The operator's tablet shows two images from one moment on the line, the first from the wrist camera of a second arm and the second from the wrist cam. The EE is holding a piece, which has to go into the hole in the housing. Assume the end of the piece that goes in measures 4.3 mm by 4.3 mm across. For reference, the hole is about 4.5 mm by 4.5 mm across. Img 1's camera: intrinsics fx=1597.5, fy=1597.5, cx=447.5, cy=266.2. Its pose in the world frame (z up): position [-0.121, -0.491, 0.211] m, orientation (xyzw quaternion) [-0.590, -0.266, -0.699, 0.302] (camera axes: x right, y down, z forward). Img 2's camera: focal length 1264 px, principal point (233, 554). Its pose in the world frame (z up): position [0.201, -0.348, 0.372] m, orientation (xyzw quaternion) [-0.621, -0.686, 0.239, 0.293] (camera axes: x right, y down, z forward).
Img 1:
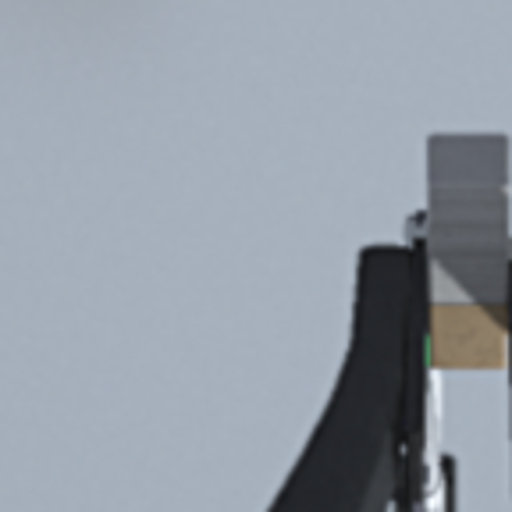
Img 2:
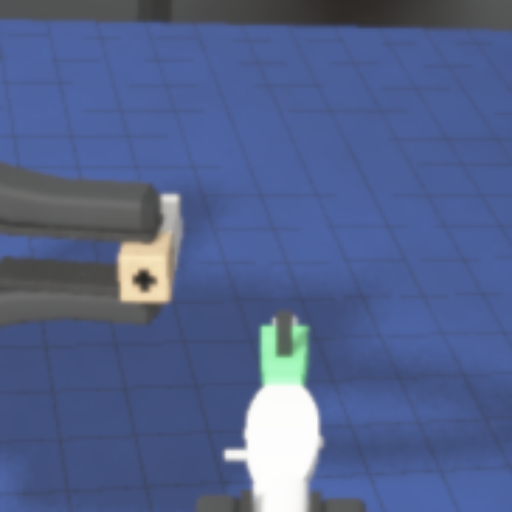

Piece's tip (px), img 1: (420, 217)
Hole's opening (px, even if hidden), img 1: (468, 345)
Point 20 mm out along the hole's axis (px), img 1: (468, 456)
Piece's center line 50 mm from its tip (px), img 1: (427, 467)
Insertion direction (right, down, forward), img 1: [-0.01, -0.73, -0.68]
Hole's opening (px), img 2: (144, 280)
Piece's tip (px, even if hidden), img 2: (285, 319)
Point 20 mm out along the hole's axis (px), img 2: (132, 334)
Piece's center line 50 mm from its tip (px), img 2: (281, 478)
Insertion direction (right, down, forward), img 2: [0.04, -0.62, 0.79]
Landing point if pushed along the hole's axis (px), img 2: (285, 313)
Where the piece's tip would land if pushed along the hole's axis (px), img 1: (420, 204)
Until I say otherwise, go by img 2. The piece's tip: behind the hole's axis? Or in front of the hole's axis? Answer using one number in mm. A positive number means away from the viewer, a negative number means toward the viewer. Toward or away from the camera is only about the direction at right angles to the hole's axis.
3.1
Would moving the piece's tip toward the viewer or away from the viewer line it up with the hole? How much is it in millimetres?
Toward, 3.1 mm
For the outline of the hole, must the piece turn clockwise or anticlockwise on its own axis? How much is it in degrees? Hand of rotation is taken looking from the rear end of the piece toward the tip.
Unclear from this view: probably between 23° clockwise and 4° anticlockwise. I'd look again from closer, or from another side.
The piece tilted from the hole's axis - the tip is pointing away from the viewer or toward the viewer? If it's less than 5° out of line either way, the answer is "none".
none
